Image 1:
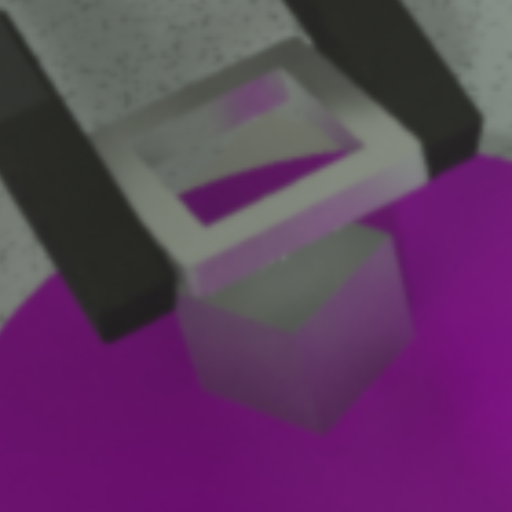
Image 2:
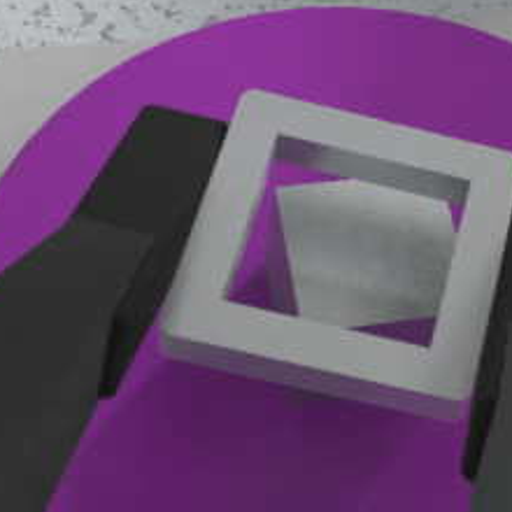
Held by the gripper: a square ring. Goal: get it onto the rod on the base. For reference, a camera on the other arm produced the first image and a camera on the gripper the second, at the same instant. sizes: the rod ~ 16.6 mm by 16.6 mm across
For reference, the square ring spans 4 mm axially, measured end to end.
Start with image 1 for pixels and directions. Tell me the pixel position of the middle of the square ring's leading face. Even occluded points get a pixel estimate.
(253, 178)
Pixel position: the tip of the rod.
(280, 261)
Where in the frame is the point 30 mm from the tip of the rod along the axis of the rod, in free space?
(210, 20)
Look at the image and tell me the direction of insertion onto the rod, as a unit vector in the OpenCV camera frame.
[0.15, 0.72, 0.68]
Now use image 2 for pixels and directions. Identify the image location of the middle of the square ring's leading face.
(346, 262)
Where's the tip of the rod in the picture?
(374, 248)
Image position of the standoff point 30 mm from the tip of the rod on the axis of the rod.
(414, 59)
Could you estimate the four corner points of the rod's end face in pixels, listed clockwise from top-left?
(274, 187), (439, 170), (475, 310), (302, 333)
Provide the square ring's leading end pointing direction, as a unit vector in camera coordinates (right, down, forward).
[-0.24, 0.62, 0.74]
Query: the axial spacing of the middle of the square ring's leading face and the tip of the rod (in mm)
6.3 mm
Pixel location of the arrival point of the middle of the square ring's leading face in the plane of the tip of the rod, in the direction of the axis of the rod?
(339, 298)
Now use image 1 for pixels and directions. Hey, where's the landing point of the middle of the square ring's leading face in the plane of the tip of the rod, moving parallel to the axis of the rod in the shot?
(267, 225)
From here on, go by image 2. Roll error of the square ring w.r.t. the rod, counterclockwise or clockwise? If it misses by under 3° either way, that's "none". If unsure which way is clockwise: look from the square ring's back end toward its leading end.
Clockwise
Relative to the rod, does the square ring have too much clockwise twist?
Yes.
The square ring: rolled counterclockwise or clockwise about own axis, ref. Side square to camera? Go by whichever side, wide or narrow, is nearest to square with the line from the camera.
Clockwise
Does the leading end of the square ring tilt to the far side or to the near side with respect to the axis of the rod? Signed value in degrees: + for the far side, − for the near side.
0.0
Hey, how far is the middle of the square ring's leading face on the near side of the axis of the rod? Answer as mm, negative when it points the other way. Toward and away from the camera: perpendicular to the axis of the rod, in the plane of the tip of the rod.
6.2
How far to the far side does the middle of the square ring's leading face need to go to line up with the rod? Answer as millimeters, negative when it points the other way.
6.2
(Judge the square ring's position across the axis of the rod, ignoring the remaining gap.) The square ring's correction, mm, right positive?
2.2 mm
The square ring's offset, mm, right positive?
-2.2 mm
